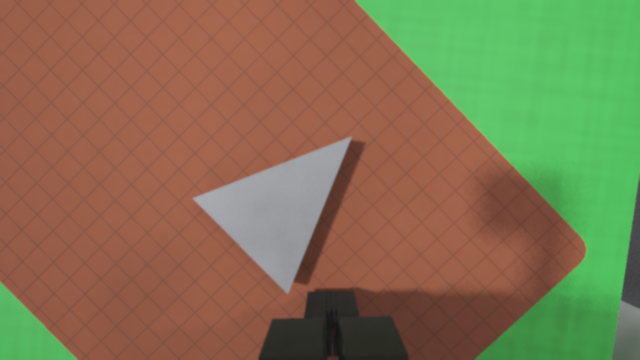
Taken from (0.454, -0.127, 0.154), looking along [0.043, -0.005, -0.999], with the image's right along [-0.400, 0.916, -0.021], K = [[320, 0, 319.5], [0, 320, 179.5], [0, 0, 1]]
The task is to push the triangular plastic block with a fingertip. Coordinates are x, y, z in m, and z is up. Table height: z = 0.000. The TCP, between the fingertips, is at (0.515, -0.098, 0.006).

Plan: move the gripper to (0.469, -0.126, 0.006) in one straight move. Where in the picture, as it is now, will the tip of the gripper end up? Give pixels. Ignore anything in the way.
(316, 197)

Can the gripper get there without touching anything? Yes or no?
No
